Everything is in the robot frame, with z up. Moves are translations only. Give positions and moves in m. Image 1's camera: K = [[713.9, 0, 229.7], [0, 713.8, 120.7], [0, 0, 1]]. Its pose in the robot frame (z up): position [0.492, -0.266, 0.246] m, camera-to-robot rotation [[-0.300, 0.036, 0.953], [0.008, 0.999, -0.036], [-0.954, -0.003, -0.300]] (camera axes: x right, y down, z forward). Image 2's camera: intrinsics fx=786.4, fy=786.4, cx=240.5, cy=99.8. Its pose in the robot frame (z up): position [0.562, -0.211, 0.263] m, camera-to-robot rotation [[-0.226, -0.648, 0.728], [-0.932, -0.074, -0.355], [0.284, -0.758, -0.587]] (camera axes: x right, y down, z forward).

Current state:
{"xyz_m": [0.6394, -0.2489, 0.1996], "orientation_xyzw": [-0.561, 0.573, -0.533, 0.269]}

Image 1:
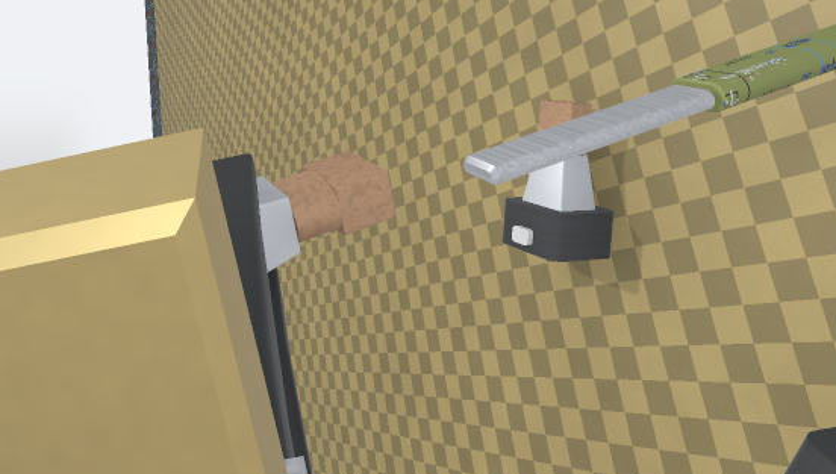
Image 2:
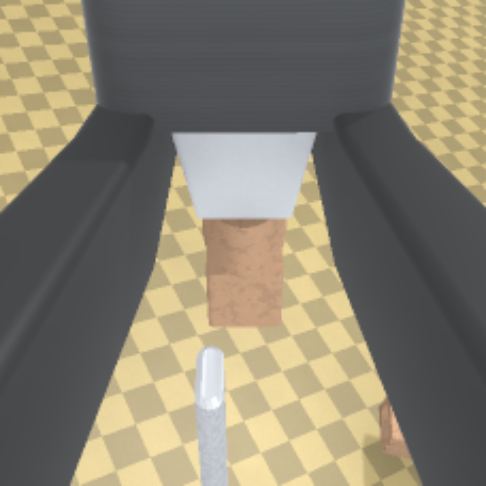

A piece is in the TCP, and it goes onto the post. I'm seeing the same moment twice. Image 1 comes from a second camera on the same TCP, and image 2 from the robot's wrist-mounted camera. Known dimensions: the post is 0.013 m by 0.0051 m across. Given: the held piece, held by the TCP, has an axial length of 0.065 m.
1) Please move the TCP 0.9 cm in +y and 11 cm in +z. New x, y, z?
[0.6394, -0.2399, 0.3096]
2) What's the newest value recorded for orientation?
[-0.561, 0.573, -0.533, 0.269]
